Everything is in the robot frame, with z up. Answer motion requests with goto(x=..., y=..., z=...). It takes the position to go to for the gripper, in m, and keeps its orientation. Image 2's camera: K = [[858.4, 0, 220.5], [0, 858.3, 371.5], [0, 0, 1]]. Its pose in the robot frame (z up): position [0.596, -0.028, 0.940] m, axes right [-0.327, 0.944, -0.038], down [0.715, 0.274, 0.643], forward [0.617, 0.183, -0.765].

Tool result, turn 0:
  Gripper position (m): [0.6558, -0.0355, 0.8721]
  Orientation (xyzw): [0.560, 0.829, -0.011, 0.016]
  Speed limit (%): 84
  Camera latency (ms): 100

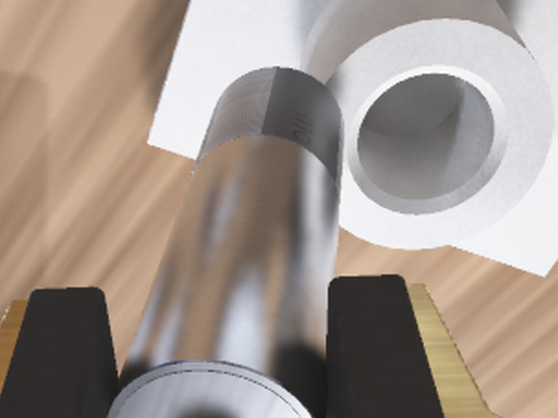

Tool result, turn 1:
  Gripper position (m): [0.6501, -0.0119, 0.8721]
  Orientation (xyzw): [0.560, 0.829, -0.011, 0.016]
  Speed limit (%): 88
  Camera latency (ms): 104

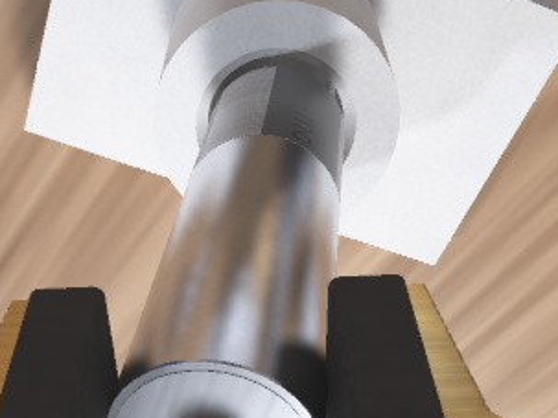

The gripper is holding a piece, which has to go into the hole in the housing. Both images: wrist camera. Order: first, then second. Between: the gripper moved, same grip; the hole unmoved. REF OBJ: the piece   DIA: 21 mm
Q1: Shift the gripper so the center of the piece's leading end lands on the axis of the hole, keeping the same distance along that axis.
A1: goto(x=0.6504, y=-0.0120, z=0.8721)
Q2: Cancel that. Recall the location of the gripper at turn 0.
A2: [0.6558, -0.0355, 0.8721]
